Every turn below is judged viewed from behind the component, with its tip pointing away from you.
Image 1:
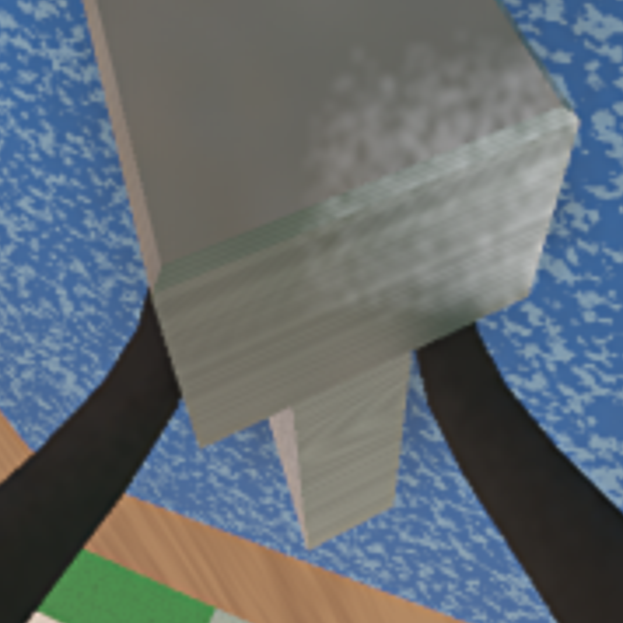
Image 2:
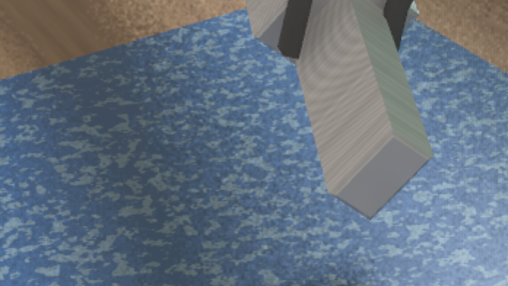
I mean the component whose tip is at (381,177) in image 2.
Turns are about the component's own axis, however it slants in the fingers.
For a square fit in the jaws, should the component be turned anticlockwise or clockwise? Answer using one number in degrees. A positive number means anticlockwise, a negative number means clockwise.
-22.5
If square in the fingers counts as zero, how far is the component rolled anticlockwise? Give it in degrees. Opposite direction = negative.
+22.5
